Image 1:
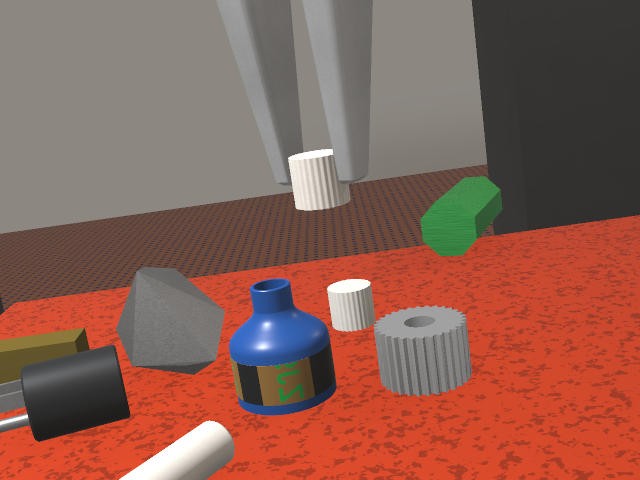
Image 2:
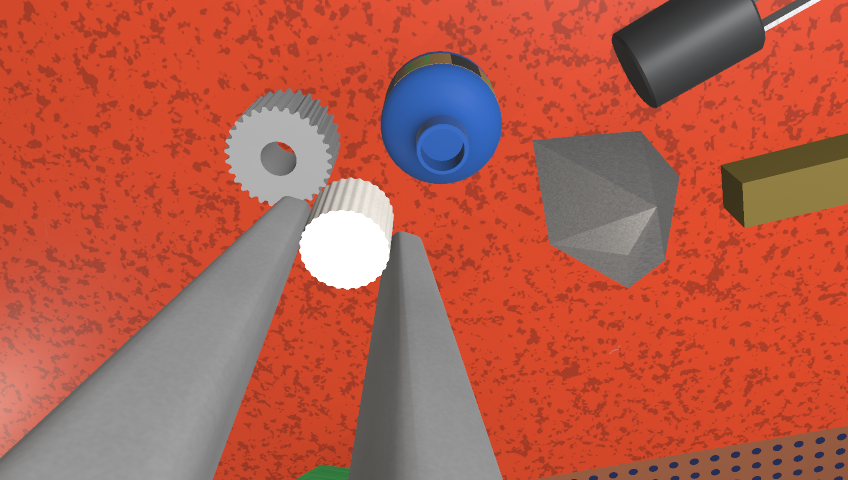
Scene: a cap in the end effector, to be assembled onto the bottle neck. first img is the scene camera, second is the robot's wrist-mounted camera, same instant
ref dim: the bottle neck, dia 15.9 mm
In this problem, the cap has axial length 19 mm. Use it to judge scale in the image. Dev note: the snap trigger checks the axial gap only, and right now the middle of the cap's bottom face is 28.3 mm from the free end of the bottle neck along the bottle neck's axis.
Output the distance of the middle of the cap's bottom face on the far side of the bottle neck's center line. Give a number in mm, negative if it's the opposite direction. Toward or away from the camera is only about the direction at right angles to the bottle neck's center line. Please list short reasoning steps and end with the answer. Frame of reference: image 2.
Image 2: leading end at (353, 215), bottle neck at (442, 150)
Image 1: leading end at (323, 203), bottle neck at (269, 284)
Let g be the gap along the axis, d the offset away from image 2's camera, and s the offset to the right in image 2
s ≈ -22.7 mm
In image 2 it looks 15.1 mm out along the axis: 0.33 g + 0.93 d + 0.17 s = 15.1
In image 1 it looks 26.9 mm out along the axis: 0.96 g + 0.25 d + 0.12 s = 26.9
Solving: g = 28.2 mm, d = 10.4 mm
Answer: 10.4

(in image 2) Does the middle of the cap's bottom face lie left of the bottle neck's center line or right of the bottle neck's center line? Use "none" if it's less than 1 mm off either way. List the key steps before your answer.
Leading end at (353, 215), bottle neck at (442, 150)
Gap along the axis ≈ 28.3 mm
Pushed straight on, it lands at (363, 175)
Its miss has a component of 76.5 px left
Scale that way ≈ 3.36 px/mm
Offset = 76.5 / 3.36 = 22.8 mm
Answer: Left

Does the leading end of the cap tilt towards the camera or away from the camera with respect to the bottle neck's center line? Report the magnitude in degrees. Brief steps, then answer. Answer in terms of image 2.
If it were straight, the cap would be seen about 26° from end-on
It's seen about 26° from end-on
Its rear end leans 26 - 26 = 0°
Answer: 0°
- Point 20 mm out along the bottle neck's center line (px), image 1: (261, 234)
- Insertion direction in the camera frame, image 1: [0.14, 0.96, 0.23]
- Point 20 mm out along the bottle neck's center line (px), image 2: (444, 175)
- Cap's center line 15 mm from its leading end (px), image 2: (346, 242)
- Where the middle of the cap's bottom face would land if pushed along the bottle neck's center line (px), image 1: (333, 274)
